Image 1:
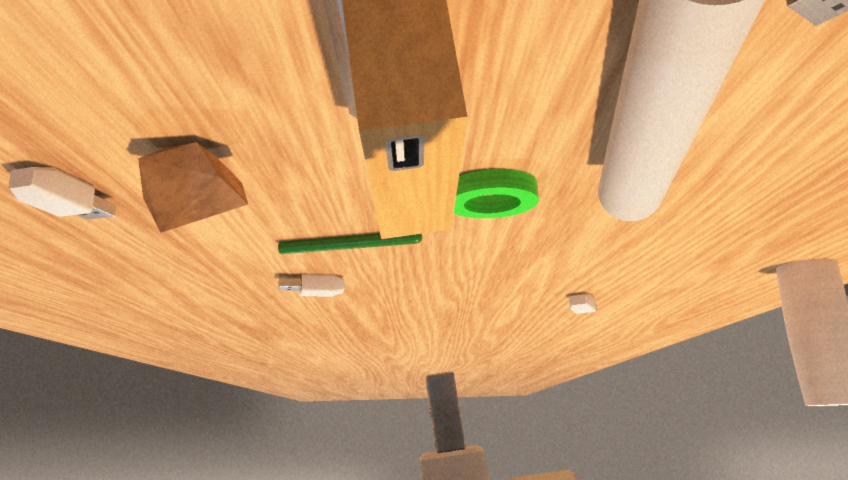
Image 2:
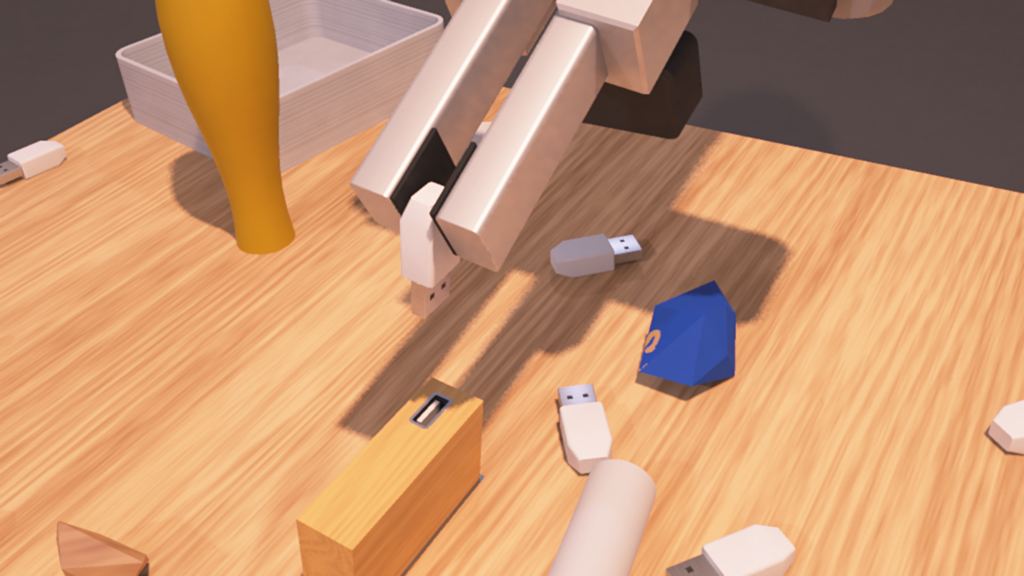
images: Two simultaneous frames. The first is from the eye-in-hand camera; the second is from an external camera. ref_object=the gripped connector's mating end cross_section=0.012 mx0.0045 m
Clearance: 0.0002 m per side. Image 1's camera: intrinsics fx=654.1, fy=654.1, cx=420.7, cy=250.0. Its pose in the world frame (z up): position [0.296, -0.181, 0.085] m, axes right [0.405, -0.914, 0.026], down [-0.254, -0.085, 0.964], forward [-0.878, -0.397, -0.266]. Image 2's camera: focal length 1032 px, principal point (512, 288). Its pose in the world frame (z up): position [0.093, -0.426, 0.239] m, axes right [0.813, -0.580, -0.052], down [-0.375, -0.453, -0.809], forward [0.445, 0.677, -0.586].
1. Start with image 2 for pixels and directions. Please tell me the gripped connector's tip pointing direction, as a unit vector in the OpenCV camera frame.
[-0.05, 0.77, 0.63]
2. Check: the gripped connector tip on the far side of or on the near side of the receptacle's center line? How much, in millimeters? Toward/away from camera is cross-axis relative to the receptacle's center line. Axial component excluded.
0 mm
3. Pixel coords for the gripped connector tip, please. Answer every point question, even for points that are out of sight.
(430, 304)
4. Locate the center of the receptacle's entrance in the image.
(430, 410)
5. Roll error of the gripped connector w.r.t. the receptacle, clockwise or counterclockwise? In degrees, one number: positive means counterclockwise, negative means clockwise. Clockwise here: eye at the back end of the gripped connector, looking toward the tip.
0.0
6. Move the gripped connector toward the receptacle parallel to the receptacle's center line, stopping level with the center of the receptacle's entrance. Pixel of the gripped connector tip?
(430, 410)
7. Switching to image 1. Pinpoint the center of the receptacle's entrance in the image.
(405, 154)
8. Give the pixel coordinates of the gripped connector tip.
(438, 375)
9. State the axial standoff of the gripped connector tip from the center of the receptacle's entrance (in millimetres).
40
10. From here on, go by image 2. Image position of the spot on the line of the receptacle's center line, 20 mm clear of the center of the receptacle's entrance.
(430, 360)
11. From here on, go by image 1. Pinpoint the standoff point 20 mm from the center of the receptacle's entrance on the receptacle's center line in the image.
(421, 258)
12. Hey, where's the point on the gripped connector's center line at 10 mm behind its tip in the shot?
(448, 437)
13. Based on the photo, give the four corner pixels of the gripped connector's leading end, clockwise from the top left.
(425, 374), (453, 370), (450, 376), (425, 380)
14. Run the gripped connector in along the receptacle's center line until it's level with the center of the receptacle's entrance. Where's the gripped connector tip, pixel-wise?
(405, 154)
